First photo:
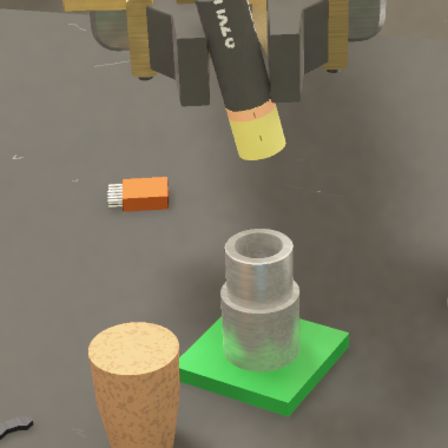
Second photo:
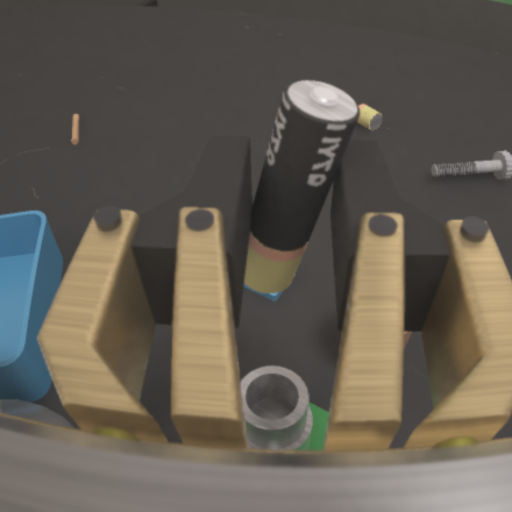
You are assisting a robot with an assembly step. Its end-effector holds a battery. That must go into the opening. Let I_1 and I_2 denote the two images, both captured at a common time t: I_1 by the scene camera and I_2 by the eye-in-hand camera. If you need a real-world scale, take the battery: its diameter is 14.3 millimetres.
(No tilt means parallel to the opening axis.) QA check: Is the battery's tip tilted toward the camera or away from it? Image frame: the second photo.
The tip is tilted 4° away from the camera.
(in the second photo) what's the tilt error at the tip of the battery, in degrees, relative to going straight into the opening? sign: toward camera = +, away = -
-4°
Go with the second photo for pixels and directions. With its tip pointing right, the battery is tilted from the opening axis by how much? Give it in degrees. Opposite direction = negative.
-13
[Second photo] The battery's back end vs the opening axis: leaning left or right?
Right
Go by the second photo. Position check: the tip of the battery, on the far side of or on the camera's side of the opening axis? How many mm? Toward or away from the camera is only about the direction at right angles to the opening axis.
14 mm to the far side
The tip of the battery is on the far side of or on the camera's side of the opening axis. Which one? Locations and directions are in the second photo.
Far side
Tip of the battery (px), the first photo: x=262, y=149
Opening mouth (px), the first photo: x=258, y=245
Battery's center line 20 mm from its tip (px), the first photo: x=245, y=88
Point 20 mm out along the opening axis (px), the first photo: x=257, y=190
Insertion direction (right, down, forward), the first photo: [0.05, 0.82, 0.58]
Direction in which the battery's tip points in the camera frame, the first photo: [0.27, 0.81, 0.52]
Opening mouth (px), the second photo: x=272, y=396
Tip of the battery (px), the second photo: x=265, y=270
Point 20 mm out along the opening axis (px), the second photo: x=271, y=362
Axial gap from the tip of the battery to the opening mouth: 41 mm
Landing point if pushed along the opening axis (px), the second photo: x=268, y=357
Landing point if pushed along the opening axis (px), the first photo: x=265, y=268
